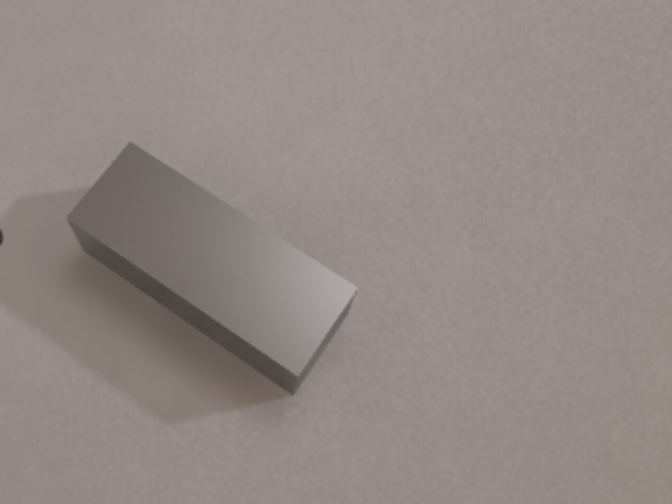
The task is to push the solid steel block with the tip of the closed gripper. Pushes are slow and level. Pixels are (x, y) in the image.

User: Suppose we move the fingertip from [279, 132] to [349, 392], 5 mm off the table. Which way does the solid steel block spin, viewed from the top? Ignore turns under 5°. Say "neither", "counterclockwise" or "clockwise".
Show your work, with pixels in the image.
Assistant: In the image, it goes mostly down.
The center of mass is at [211, 268]. Projected to the push's height, it's at [212, 275].
The push's line passes right of the center of mass.
Pushing down, right of the center of mass, turns it clockwise.
Answer: clockwise
